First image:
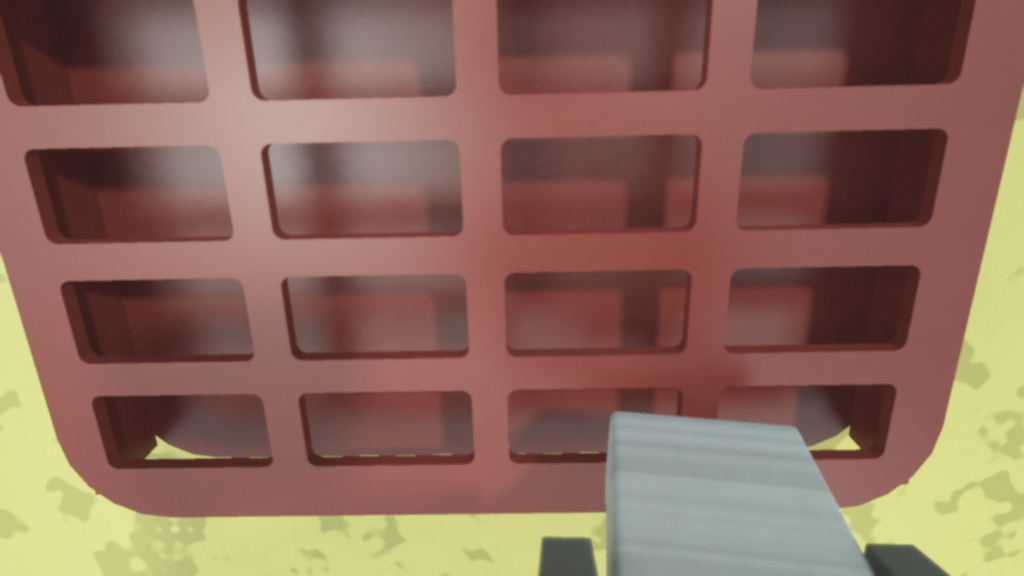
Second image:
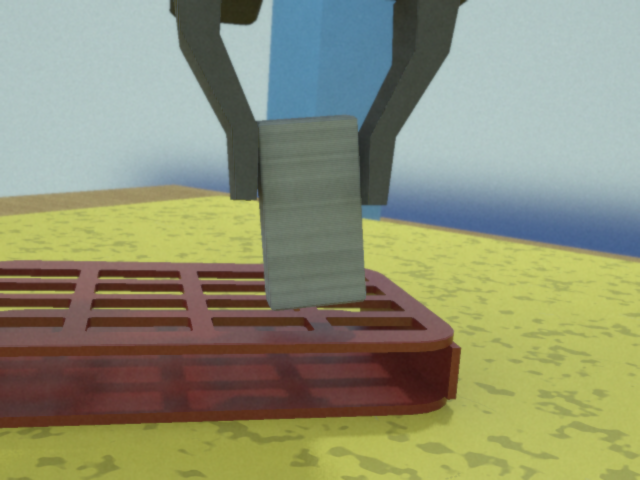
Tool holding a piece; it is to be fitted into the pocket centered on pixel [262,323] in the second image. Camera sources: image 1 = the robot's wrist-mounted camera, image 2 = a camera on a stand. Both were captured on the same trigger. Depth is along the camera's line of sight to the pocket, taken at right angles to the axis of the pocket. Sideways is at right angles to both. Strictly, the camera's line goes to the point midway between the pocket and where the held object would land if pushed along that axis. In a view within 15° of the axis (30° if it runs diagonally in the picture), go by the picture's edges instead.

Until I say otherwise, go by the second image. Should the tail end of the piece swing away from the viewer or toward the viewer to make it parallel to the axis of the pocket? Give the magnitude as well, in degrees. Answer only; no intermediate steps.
Away, 2 degrees
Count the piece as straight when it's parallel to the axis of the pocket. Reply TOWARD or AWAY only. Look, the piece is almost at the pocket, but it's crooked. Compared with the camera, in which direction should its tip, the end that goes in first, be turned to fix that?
TOWARD
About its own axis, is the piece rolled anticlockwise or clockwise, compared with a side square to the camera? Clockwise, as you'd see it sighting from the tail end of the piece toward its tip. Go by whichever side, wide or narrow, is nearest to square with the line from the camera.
Anticlockwise
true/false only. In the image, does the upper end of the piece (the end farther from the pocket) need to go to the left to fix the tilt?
false
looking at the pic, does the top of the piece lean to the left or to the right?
left
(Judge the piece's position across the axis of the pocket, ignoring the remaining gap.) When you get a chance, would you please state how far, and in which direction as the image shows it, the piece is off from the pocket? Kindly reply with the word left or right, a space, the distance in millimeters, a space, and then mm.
right 17 mm
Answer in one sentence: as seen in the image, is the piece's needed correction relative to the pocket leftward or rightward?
Its needed correction is leftward.
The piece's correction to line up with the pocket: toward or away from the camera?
Toward
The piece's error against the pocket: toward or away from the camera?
Away
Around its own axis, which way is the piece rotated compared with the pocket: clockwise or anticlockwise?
Clockwise
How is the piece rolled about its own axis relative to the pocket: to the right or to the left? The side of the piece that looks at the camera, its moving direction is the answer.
Left
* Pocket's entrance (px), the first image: x=594, y=426
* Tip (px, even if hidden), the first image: x=697, y=453
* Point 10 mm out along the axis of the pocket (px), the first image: x=601, y=458
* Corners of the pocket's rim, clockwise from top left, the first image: x=507, y=389, x=683, y=387, x=677, y=461, x=509, y=463
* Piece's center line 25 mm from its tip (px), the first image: x=723, y=560
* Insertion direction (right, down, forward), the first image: [0.01, -0.33, 0.94]
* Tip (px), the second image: x=315, y=300
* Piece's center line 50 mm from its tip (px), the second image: x=305, y=144
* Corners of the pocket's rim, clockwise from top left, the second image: x=210, y=316, x=305, y=316, x=315, y=330, x=214, y=331
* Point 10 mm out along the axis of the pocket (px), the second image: x=263, y=293
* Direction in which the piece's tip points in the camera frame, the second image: [0.06, 0.98, 0.21]
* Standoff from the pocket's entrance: 8 mm
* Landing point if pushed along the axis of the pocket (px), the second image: x=313, y=324
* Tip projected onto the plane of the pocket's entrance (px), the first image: x=686, y=428
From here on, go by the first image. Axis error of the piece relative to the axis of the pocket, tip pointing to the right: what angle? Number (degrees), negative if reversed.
7
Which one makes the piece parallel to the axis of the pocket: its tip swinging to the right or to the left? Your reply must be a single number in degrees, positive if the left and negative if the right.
7
